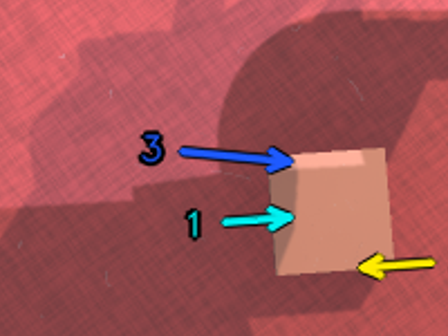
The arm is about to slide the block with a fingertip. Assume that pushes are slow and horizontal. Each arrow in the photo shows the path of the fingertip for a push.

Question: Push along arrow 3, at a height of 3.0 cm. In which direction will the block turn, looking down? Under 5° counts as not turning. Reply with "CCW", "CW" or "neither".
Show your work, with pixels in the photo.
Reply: The push goes from [182, 151] to [288, 161].
In the photo, it goes mostly right.
The center of mass is at [328, 214].
The push's line passes above the center of mass.
Pushing right, above the center of mass, turns it clockwise.
Answer: CW
